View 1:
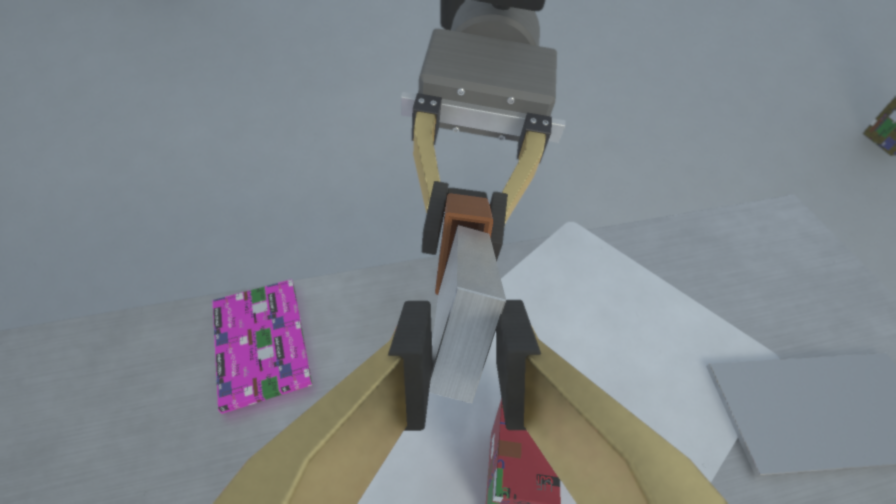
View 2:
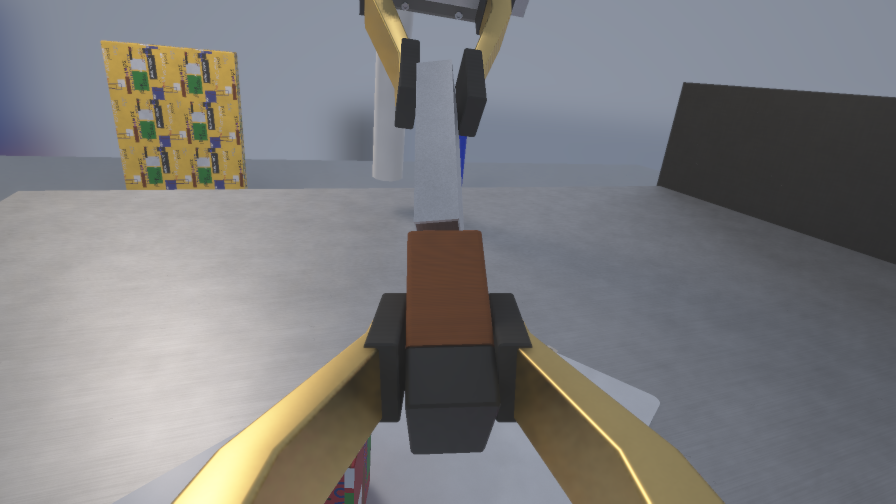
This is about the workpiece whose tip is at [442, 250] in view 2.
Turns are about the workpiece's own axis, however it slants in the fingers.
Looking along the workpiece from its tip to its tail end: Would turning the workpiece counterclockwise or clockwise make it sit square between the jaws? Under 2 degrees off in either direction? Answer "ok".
clockwise
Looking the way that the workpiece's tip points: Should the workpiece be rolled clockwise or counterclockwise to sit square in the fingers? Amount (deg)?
17 degrees counterclockwise
